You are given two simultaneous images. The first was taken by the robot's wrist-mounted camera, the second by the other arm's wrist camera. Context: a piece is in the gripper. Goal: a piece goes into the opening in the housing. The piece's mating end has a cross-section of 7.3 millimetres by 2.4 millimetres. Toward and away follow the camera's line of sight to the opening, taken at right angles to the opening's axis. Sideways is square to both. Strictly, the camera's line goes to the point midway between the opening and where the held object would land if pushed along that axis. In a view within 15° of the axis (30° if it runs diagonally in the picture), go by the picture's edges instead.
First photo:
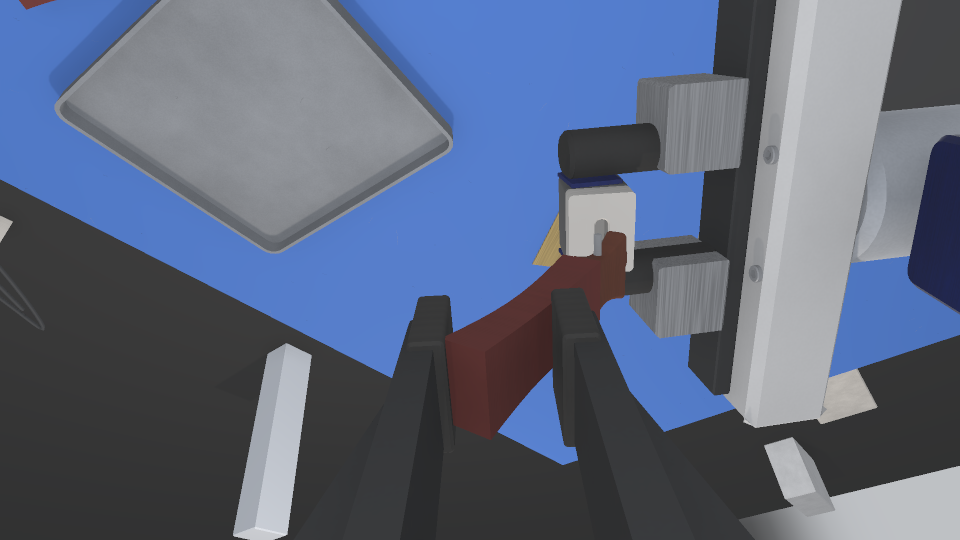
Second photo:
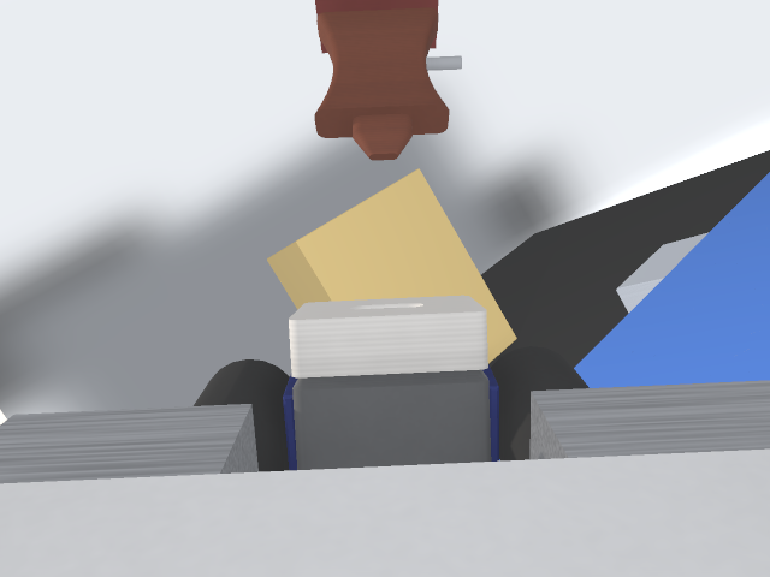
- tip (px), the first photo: (624, 257)
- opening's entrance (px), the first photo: (601, 234)
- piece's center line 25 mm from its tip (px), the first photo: (577, 297)
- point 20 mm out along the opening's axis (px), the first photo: (617, 262)
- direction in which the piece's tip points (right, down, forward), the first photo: [0.58, -0.35, 0.74]
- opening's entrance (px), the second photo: (387, 306)
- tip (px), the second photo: (383, 156)
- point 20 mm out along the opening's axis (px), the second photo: (379, 142)
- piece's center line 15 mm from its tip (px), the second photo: (379, 67)
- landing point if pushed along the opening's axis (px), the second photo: (390, 308)
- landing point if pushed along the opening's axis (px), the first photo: (609, 232)
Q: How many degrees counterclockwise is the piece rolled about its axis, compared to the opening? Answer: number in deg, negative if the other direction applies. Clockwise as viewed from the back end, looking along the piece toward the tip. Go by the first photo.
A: 0
